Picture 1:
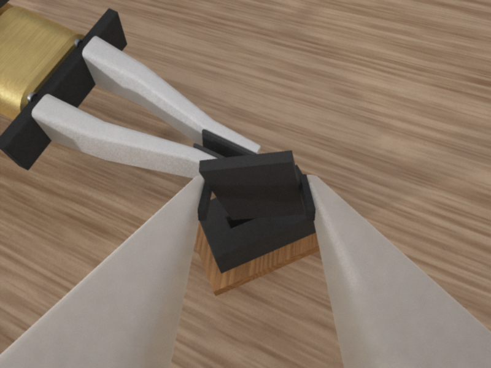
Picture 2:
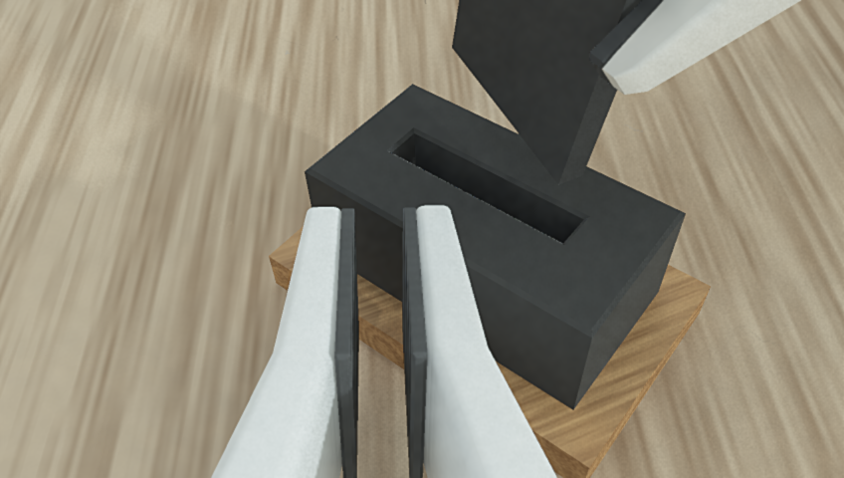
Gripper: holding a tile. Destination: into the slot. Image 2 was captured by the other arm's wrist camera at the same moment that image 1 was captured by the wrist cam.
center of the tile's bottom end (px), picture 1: [268, 212]
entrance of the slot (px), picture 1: [261, 208]
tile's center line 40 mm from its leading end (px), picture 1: [245, 163]
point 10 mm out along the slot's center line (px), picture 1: [260, 197]
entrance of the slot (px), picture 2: [483, 182]
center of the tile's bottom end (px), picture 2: [513, 108]
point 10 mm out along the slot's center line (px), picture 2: [486, 130]
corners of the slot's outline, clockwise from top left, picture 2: [391, 150], [414, 130], [584, 216], [563, 241]
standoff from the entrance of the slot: 9 mm
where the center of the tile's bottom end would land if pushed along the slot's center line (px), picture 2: [509, 155]
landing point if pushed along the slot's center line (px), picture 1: [268, 222]
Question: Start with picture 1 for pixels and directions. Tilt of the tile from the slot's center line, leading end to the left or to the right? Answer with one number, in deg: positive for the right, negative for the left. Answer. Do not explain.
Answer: 8
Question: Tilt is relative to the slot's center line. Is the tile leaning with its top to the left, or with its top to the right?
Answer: Top to the left
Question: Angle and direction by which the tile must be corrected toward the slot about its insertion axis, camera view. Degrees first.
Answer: 24° counterclockwise
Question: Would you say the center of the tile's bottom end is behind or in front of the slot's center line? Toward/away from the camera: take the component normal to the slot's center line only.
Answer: in front
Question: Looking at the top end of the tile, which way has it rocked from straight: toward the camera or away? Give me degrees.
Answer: Toward the camera, 2°
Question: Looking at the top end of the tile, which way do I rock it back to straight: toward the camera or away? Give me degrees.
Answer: Away from the camera, 2°
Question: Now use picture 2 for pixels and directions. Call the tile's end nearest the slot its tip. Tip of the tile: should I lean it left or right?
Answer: Right.
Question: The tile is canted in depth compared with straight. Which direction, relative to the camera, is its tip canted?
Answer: Away from the camera
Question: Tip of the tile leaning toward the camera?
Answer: No
